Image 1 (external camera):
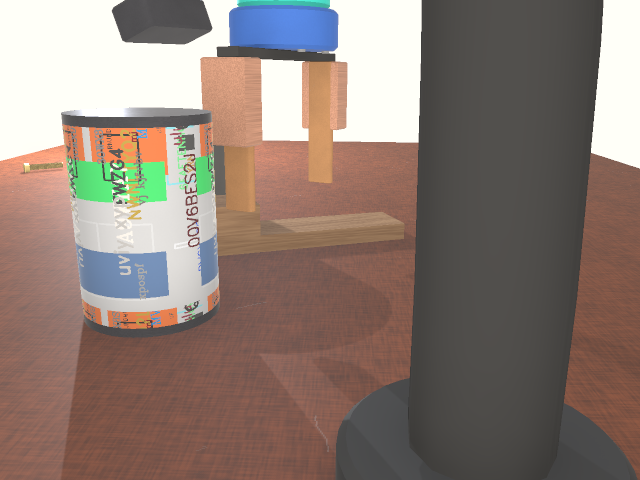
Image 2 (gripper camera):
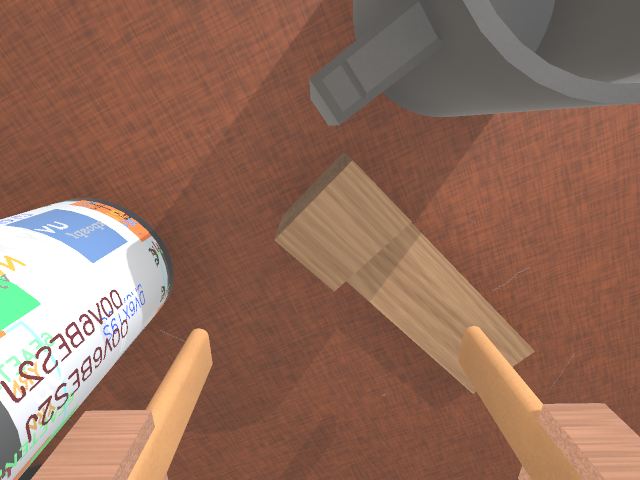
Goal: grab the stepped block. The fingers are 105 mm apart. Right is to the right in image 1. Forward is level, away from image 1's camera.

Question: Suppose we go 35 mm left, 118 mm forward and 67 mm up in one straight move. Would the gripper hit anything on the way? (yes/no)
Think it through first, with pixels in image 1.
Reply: Path of the gripper's tip: [285, 194] to [252, 92]
Height above the table: 46 mm to 113 mm
Nothing is in the way.
Answer: no
